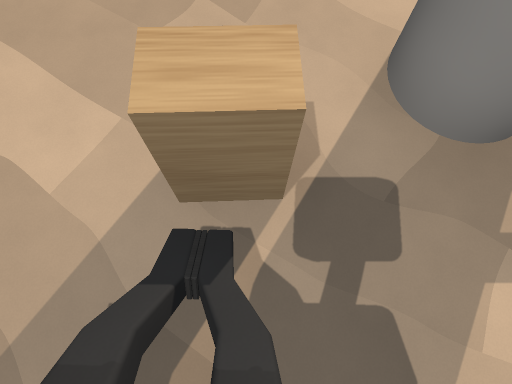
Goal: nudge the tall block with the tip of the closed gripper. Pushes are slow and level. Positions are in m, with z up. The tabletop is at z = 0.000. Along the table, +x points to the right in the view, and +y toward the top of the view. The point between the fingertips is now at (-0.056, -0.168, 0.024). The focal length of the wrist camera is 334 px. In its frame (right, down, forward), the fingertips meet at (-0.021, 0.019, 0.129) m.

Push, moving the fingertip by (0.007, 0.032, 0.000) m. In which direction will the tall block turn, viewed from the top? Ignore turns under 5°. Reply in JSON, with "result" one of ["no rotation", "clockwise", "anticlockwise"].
{"result": "no rotation"}

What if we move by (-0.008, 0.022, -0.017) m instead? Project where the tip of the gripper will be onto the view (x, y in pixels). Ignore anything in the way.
(193, 201)
